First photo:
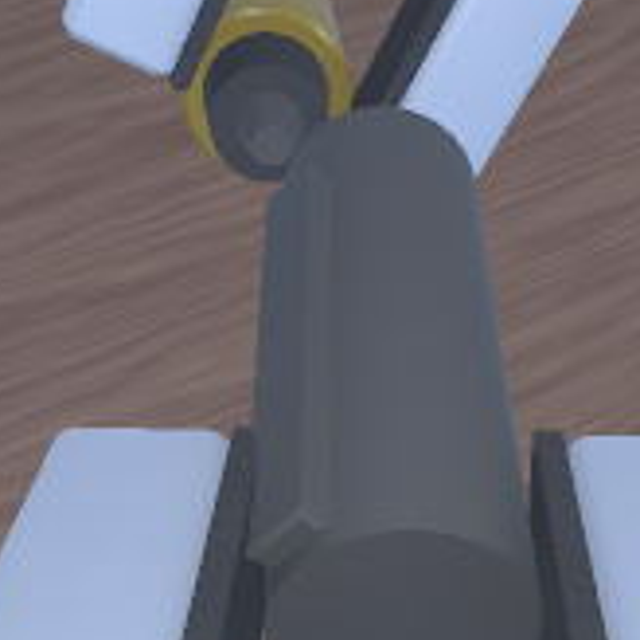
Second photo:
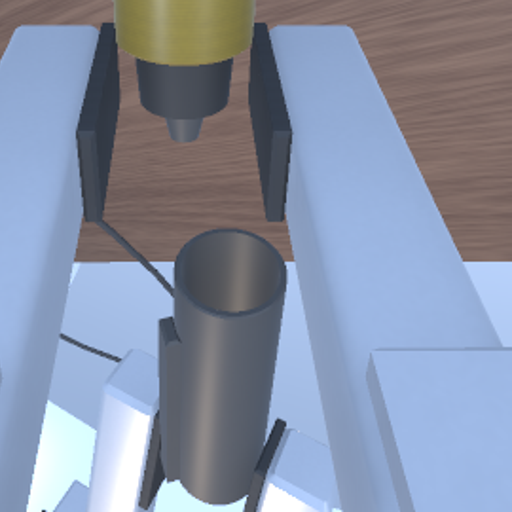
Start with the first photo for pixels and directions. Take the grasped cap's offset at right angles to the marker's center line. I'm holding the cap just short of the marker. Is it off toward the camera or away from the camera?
It's off toward the camera.
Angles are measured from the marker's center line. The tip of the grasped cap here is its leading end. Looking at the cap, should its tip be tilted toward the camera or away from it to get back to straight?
away
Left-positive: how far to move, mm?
9.6 mm
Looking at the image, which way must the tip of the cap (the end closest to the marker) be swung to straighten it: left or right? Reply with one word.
left
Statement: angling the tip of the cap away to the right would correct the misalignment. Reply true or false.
false
